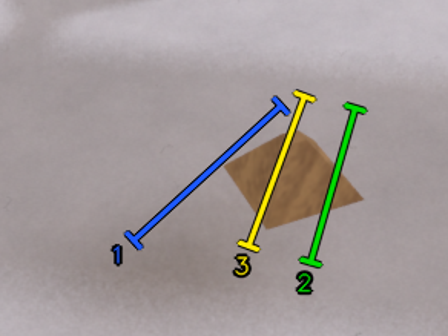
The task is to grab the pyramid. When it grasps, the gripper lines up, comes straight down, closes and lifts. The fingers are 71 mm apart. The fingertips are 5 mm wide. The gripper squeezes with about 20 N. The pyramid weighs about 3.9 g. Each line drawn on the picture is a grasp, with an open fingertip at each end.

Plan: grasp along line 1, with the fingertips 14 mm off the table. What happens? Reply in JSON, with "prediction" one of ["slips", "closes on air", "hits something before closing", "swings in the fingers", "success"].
{"prediction": "closes on air"}
